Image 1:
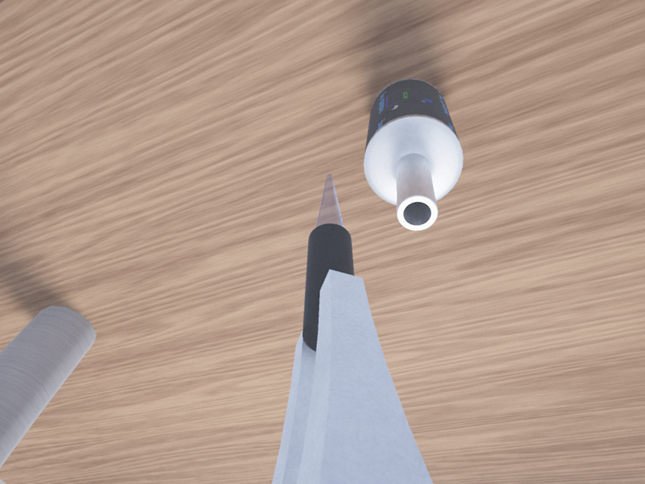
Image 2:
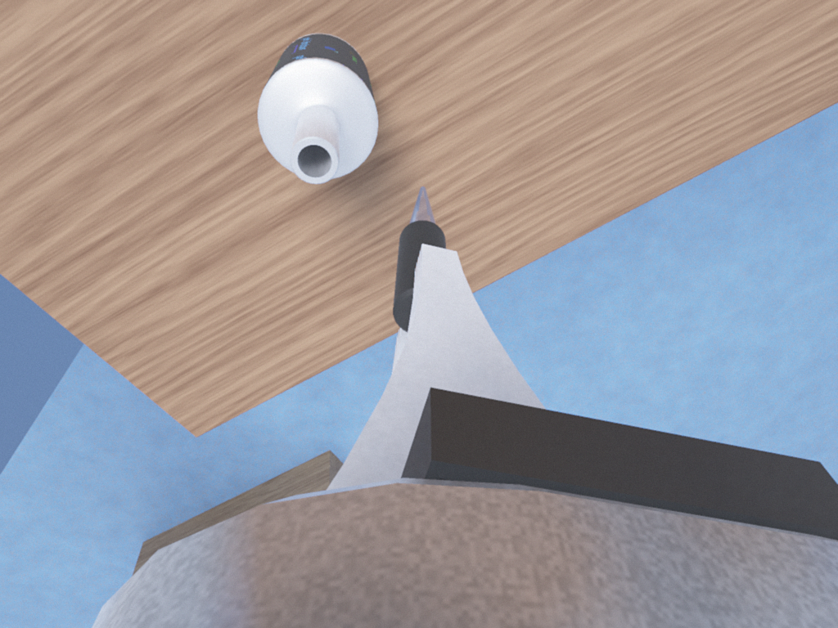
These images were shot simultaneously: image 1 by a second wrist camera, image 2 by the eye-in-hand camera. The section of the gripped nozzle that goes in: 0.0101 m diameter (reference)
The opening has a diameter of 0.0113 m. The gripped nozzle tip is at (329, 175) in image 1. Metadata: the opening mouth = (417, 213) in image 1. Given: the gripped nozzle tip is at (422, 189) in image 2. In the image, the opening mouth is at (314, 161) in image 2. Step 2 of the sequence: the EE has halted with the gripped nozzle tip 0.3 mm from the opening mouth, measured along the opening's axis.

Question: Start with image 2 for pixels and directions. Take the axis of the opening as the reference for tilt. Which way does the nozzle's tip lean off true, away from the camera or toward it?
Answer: Away
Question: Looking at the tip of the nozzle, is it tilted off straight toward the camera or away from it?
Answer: Away
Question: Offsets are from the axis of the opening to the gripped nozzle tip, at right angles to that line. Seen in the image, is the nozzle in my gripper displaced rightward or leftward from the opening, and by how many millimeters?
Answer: Rightward, 35.5 mm
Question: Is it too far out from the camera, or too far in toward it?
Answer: Too far out from the camera, 14.2 mm.
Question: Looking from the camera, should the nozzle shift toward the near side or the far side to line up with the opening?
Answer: Near side
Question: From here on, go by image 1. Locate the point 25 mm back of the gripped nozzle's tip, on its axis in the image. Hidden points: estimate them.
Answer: (329, 209)
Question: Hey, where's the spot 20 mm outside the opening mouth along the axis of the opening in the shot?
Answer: (419, 241)
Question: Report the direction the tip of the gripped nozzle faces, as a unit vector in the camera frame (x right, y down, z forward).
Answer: [0.00, -0.58, 0.82]
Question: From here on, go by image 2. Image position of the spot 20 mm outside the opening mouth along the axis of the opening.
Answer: (312, 182)
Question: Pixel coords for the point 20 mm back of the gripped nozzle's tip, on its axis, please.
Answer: (422, 210)
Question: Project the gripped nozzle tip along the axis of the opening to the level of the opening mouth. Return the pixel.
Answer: (422, 188)
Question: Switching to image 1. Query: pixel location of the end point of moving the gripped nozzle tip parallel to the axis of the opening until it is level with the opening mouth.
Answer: (329, 175)
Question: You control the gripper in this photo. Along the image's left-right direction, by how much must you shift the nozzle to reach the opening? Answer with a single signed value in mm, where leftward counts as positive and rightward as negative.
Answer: -35.5 mm
